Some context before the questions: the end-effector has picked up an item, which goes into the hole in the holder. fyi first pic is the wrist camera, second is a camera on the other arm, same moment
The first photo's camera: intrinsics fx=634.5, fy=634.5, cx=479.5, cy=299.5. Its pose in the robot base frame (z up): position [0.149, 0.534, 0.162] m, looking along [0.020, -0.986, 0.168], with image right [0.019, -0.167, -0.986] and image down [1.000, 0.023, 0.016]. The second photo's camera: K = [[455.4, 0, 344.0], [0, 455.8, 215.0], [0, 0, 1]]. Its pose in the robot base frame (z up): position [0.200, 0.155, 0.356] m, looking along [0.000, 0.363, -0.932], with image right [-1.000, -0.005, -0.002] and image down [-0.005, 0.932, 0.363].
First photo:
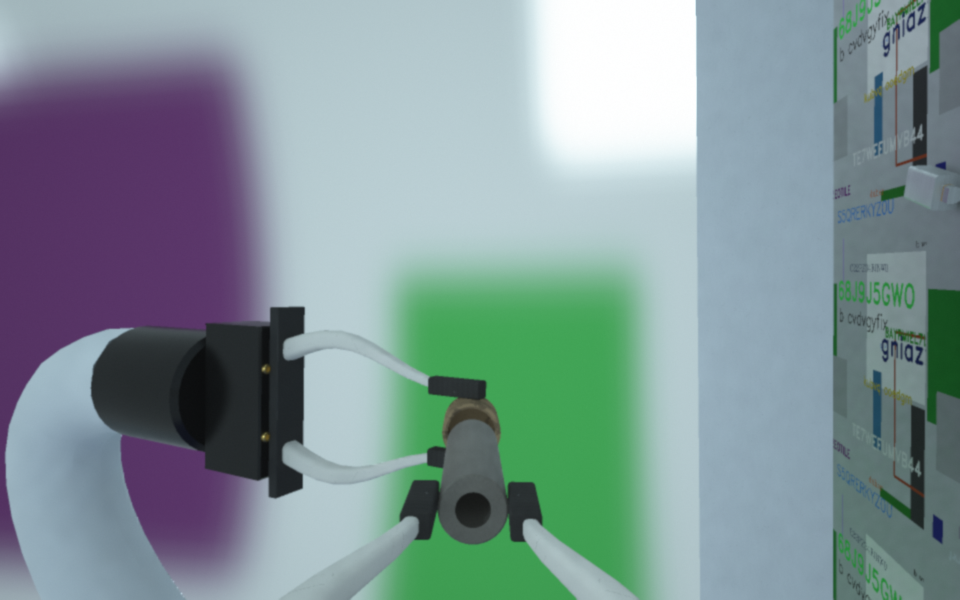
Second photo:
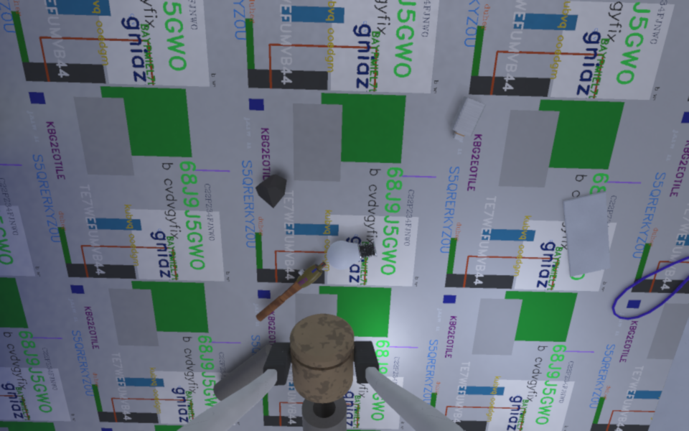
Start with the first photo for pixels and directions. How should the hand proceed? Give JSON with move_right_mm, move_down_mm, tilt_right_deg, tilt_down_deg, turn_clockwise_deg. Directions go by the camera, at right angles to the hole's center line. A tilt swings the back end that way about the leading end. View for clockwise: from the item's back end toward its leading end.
{"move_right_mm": -0.2, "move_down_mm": 0.1, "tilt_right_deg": 0, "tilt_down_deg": 0, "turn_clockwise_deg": 0}
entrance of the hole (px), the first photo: [471, 432]
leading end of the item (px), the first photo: [472, 444]
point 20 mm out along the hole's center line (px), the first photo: [471, 445]
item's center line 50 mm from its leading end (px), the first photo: [472, 486]
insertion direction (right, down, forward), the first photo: [-0.02, -0.02, 1.00]
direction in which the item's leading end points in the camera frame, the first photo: [-0.02, -0.02, 1.00]
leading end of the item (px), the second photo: [324, 407]
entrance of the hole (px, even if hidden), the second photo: [323, 376]
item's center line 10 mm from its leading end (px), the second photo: [324, 422]
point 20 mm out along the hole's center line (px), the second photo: [323, 408]
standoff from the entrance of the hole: 20 mm
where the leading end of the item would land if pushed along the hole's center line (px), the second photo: [323, 376]
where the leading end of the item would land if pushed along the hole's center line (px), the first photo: [471, 432]
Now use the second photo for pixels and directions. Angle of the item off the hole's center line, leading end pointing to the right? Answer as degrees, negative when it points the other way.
0
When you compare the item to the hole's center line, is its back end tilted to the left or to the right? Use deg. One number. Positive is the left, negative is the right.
0
